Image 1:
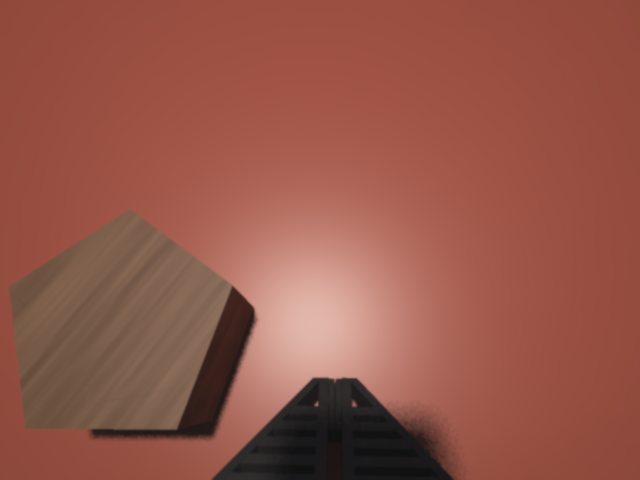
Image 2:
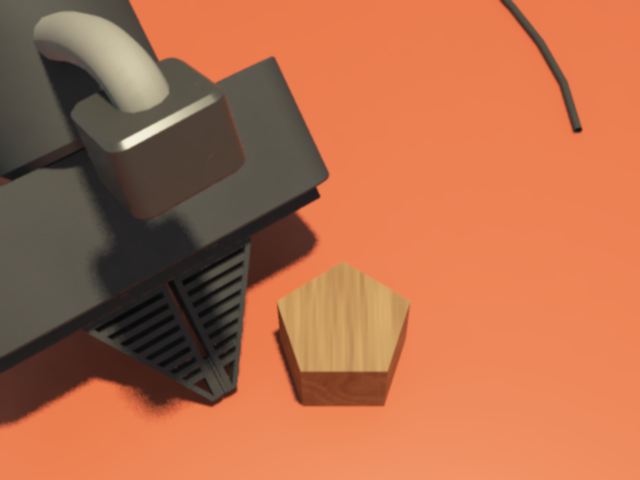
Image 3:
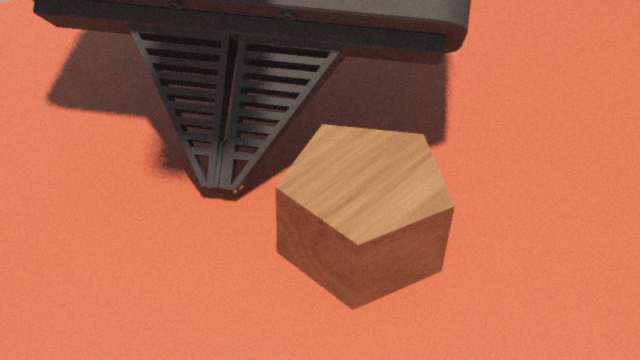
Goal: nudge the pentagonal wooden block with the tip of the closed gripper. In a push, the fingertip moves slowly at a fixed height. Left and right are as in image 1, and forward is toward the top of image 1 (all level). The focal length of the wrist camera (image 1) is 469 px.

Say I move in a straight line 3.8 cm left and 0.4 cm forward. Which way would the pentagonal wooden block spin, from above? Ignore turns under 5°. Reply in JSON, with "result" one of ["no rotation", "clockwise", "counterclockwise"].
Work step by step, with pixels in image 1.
The push goes from [335, 384] to [178, 368].
In image 1, it goes mostly left.
The center of mass is at [140, 330]. Projected to the push's height, it's at [154, 335].
The push's line passes below the center of mass.
Pushing left, below the center of mass, turns it clockwise.
Answer: {"result": "clockwise"}
